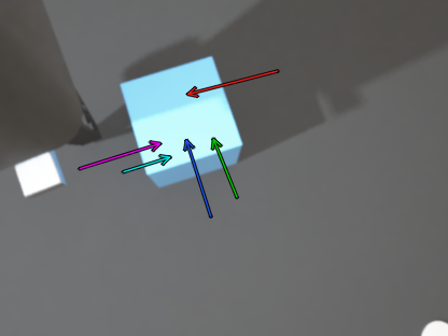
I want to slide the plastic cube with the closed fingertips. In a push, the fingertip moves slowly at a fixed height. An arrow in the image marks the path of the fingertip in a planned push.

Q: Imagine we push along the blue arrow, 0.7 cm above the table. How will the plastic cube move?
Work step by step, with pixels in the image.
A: The push goes from (210, 216) to (186, 140).
In the image, it goes mostly up.
The center of mass is at (183, 127). Projected to the push's height, it's at (185, 135).
The push's line passes through the center of mass.
Pushing up, through the center of mass, slides it with almost no turn.
Answer: It slides along with almost no turn.
